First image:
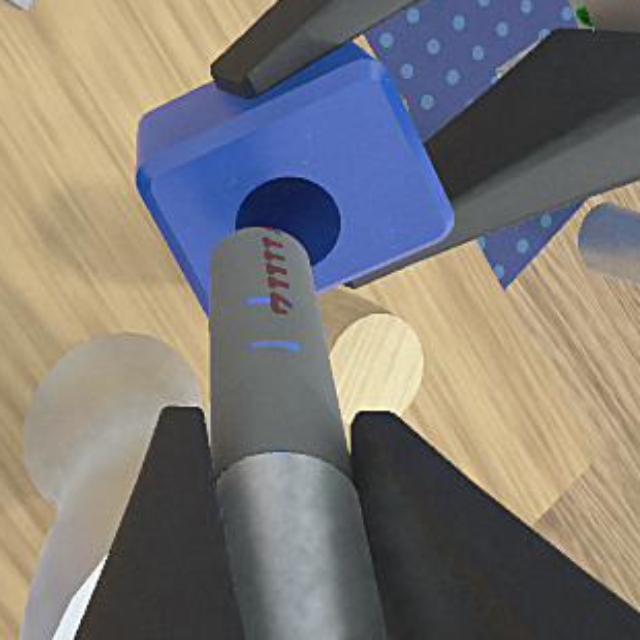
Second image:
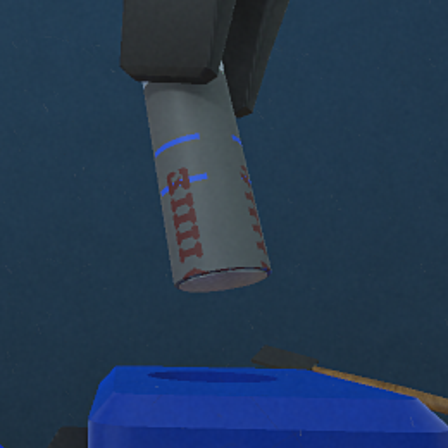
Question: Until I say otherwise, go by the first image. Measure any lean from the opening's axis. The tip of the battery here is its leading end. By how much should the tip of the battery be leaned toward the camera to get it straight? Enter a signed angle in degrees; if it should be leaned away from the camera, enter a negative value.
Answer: -8°
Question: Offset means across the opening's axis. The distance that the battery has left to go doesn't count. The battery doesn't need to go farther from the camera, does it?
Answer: Yes, it does.
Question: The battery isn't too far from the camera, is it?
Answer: No, it isn't.
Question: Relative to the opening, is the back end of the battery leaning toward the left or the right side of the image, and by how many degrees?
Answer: Toward the left side, 7 degrees
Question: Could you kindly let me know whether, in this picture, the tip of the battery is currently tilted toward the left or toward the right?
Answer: The tip is tilted toward the right.
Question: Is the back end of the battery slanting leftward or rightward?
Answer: It slants leftward.
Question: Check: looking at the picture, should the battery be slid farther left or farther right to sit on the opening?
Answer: Farther right
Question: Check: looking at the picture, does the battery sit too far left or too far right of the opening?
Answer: Too far left
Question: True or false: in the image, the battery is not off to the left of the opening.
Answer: False
